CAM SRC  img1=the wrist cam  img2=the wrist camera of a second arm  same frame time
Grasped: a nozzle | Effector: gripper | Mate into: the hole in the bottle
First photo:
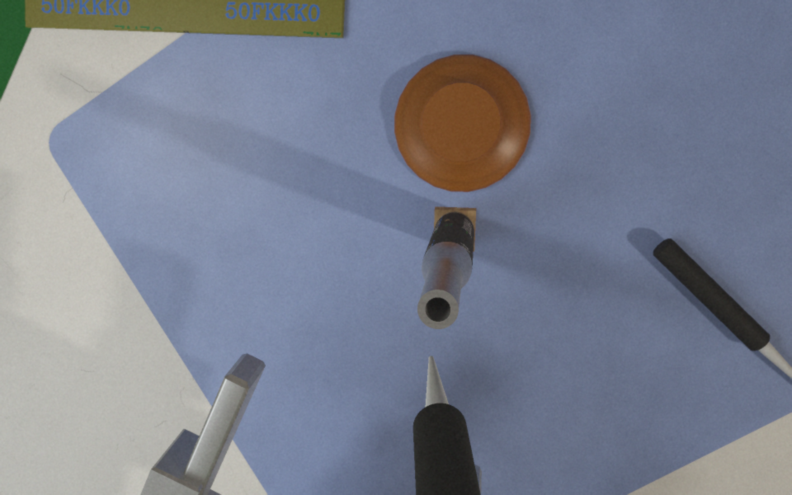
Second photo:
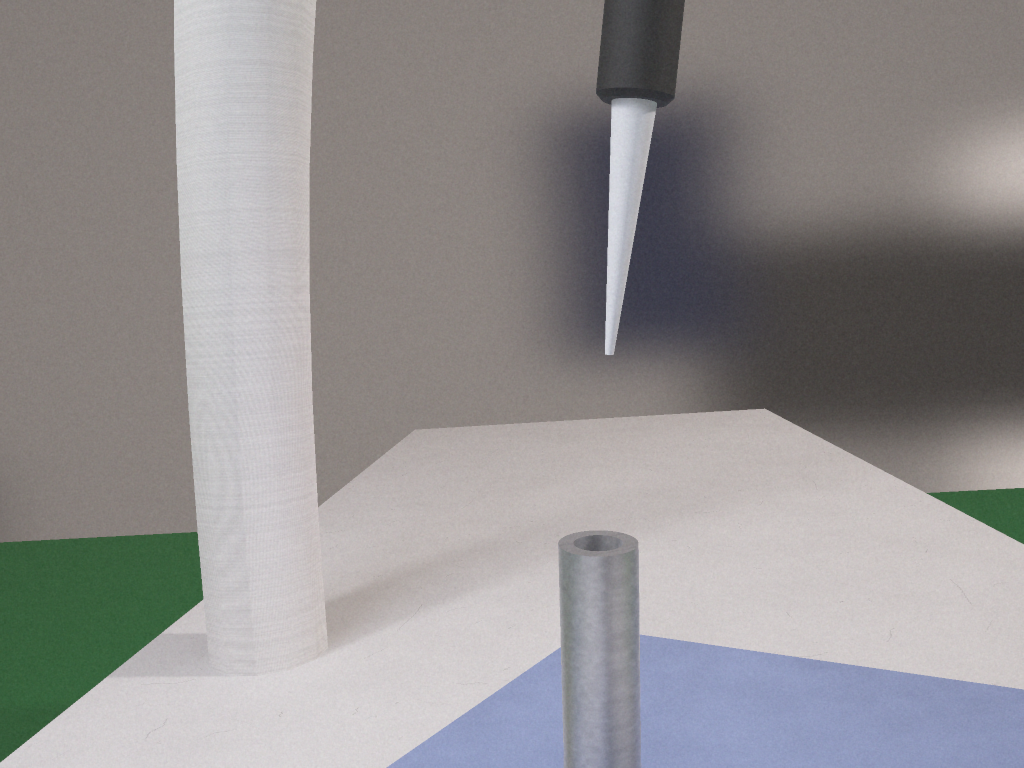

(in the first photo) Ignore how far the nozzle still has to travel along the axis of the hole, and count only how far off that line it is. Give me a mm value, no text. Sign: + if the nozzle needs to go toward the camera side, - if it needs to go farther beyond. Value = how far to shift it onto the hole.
4

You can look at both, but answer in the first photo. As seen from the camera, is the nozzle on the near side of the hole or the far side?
far

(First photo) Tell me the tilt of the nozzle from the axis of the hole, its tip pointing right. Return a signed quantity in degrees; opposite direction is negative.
-7

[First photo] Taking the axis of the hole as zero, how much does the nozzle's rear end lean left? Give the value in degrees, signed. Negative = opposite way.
-7

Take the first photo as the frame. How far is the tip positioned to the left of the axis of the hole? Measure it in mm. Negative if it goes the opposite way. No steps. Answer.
-1

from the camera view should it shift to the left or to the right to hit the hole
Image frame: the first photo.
to the left
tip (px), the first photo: (431, 358)
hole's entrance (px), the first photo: (437, 309)
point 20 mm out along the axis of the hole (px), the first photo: (433, 329)
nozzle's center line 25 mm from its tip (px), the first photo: (436, 397)
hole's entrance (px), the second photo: (598, 542)
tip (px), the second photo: (609, 354)
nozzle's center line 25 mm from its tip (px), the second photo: (624, 197)
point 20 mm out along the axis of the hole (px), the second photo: (596, 428)
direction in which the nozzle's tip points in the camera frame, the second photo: [-0.09, 0.99, 0.13]
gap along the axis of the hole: 33 mm
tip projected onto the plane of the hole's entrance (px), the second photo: (612, 549)
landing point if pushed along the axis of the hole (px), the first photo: (438, 321)

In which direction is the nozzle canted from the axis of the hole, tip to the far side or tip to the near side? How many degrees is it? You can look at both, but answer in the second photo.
2° to the near side

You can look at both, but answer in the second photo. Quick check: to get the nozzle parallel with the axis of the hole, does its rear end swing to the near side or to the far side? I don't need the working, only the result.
near side

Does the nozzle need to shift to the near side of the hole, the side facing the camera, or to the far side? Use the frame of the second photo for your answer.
far
